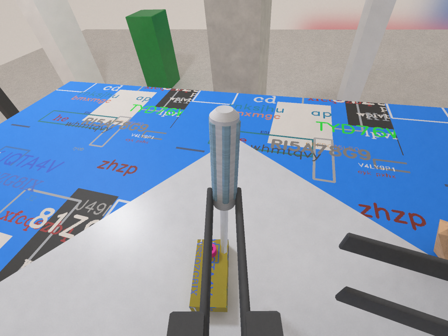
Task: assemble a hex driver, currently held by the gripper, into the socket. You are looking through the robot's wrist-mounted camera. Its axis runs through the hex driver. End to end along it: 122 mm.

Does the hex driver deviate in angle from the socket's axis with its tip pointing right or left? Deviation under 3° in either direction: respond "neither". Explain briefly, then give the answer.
Tip at (224, 250)
50 mm back along its center line: (224, 210)
If it were straight, that would be at (218, 215)
The difference has a component of 6.7 px right
At about 1.53 px/mm, that's 6.7 / 1.53 = 4.4 mm
Its top leans asin(4.4 / 50) = 5° that way, so its tip points left
So: left
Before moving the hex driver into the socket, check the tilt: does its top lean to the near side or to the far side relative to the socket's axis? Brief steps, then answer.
If it were straight, the hex driver would be seen about 26° from end-on
It's seen about 30° from end-on
Its top leans 30 - 26 = 4° to the far side, so its tip points to the near side
So: far side
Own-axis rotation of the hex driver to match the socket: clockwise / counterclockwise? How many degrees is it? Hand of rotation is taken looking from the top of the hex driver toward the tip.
Unclear from this view: somewhere between 9° clockwise and 33° counterclockwise. A closer look or another angle would help.
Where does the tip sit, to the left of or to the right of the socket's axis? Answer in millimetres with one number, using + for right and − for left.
11.1
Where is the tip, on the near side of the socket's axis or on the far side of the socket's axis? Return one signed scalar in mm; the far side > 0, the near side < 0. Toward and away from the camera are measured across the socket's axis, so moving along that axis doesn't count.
-16.8
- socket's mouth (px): (210, 248)
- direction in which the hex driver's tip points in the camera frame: [0.00, 0.77, 0.64]
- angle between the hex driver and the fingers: 95°
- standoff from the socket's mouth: 23.9 mm
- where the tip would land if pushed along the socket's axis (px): (225, 263)
